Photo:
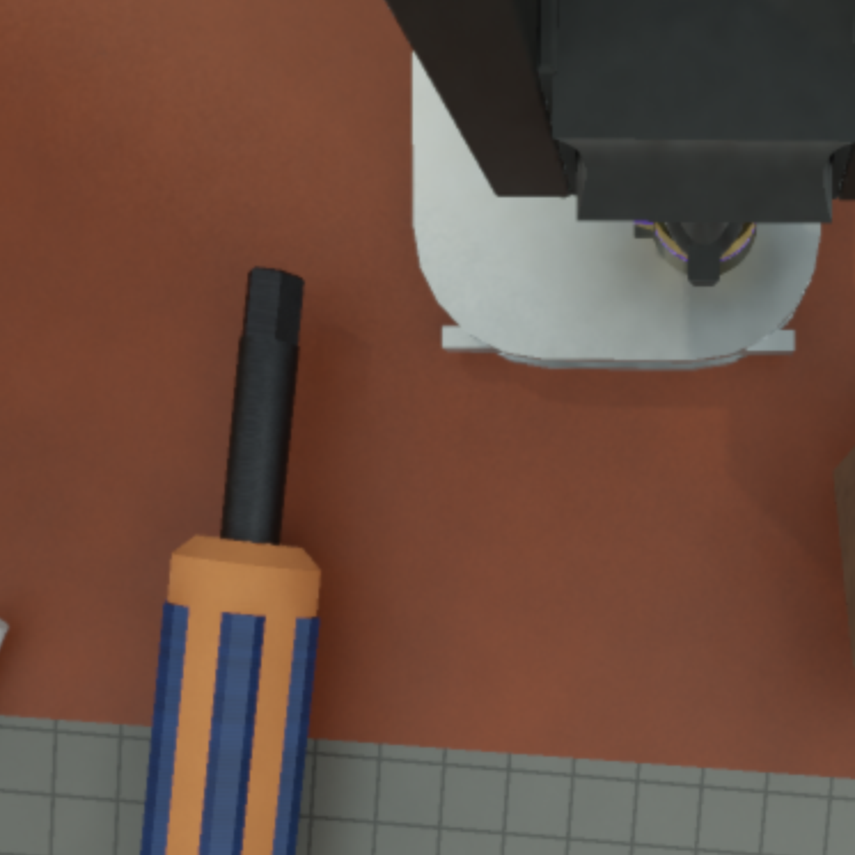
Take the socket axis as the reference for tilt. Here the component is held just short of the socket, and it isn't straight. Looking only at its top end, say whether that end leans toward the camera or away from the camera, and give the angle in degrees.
Away from the camera, 4°
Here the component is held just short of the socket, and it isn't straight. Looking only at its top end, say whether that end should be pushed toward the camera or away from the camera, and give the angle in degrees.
Toward the camera, 4°
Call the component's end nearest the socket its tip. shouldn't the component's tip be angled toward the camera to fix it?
no
